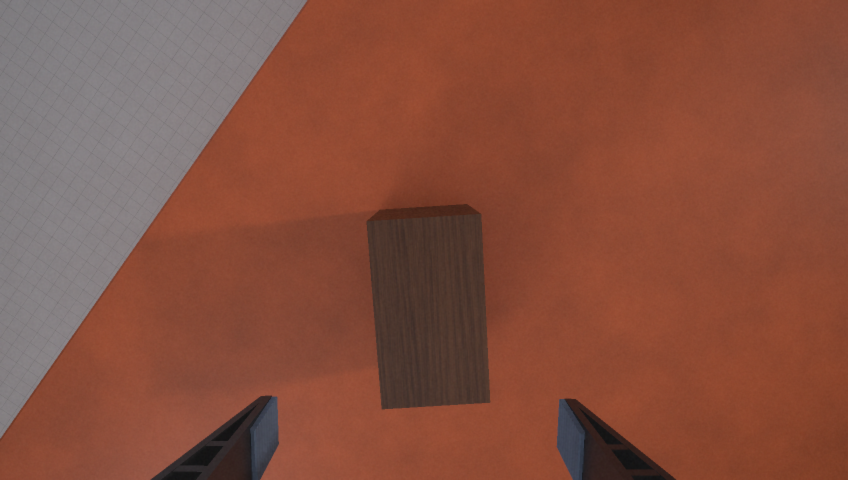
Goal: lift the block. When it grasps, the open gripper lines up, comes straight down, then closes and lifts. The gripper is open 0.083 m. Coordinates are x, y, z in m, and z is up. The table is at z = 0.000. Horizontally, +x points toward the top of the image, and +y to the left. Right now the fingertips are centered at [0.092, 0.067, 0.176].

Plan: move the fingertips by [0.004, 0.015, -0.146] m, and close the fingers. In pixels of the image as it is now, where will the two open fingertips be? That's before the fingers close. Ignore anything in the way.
[324, 289] and [464, 291]

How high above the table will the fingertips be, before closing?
0.030 m

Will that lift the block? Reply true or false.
false

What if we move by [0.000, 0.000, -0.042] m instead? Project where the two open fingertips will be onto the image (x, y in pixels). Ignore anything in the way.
[310, 365] and [527, 367]

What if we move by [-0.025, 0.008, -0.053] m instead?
[300, 413] and [501, 414]
